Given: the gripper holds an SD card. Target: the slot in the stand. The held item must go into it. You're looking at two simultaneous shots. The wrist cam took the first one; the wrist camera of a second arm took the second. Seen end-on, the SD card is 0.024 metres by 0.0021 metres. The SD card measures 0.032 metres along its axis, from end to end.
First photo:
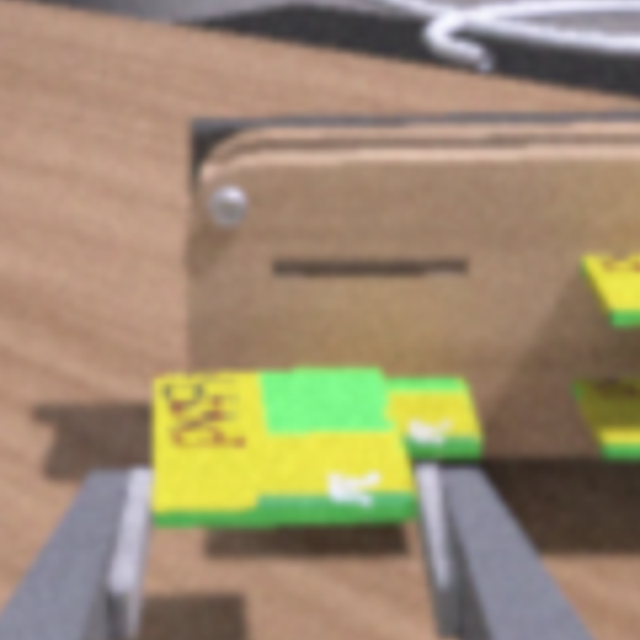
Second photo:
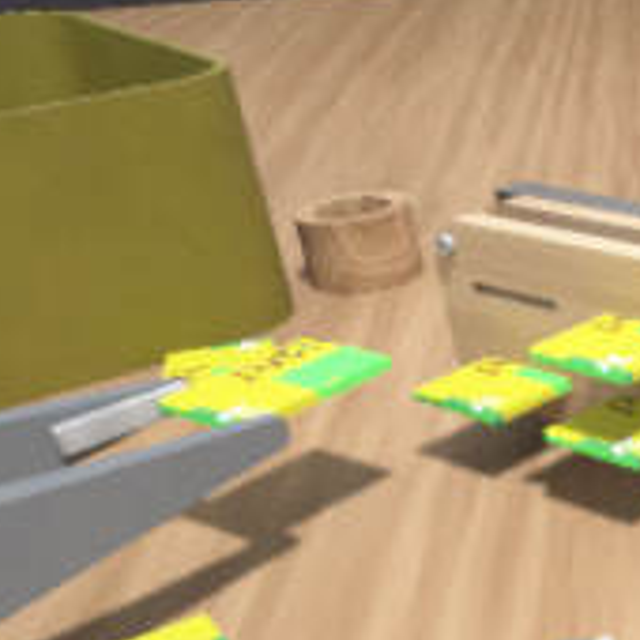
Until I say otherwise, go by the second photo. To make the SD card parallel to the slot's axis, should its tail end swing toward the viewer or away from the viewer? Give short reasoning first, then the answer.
Leading end at (348, 351)
30 mm back along its center line: (210, 414)
If it were straight, that would be at (203, 410)
The difference has a component of 3.7 px toward the viewer
At about 2.51 px/mm, that's 3.7 / 2.51 = 1.5 mm
Its tail end leans asin(1.5 / 30) = 3° that way, so its leading end points away from the viewer
So: Away

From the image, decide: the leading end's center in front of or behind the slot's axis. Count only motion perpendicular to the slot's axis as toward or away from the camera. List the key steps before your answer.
The second photo: leading end at (348, 351), slot at (513, 297)
The first photo: leading end at (267, 381), slot at (370, 268)
Let g be the gap along the axis, d the offset away from the second photo's camera, and s the offset downward in the second photo
s ≈ -2.1 mm
In the second photo it looks 32.0 mm out along the axis: 0.81 g + 0.58 d = 32.0
In the first photo it looks -12.9 mm across the axis (right is positive): -0.98 d + 0.22 s = -12.9
Solving: g = 30.4 mm, d = 12.7 mm
So: Behind
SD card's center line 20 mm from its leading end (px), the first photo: (278, 459)
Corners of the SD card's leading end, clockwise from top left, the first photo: (155, 375), (378, 368), (378, 386), (156, 393)
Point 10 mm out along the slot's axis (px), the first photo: (374, 293)
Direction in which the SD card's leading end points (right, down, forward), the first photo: [-0.02, -0.37, 0.93]
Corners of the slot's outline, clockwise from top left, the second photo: (472, 281), (555, 301), (557, 313), (474, 293)
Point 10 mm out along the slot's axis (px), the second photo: (473, 313)
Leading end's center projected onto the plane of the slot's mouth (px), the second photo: (474, 301)
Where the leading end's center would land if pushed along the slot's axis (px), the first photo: (268, 292)
